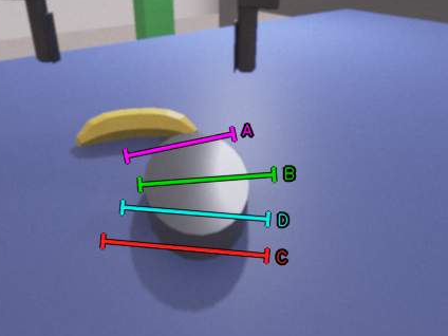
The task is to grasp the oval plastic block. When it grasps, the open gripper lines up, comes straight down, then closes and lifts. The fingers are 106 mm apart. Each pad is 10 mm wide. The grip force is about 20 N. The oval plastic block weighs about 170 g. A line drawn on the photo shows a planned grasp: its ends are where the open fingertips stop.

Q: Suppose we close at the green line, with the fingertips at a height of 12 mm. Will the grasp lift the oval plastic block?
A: Yes.
